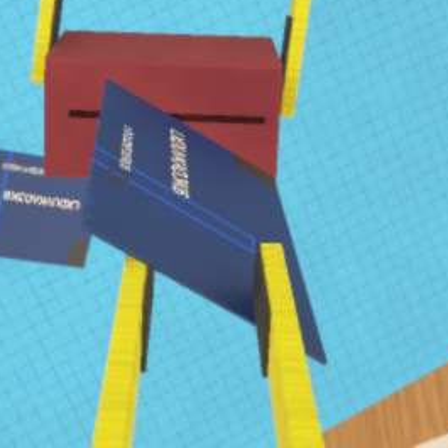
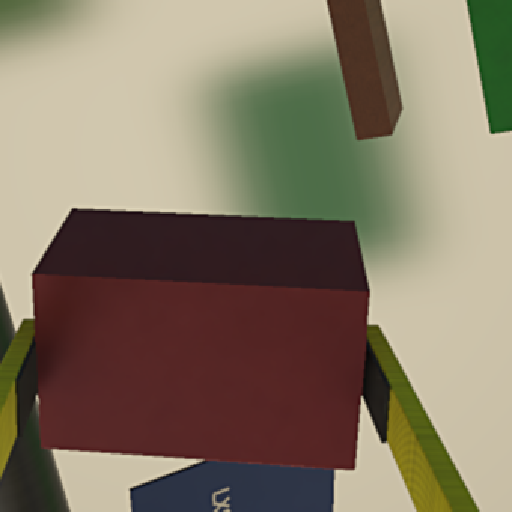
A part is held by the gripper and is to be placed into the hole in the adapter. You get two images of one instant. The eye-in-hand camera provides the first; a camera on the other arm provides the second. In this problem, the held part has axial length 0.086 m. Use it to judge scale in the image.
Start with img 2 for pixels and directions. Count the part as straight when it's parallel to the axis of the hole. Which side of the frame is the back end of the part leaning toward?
Right

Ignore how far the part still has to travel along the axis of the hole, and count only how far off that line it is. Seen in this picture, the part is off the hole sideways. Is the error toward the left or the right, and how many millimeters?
Toward the right, 6.9 mm

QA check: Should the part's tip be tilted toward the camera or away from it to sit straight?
The tip should be tilted 4.2° away from the camera.
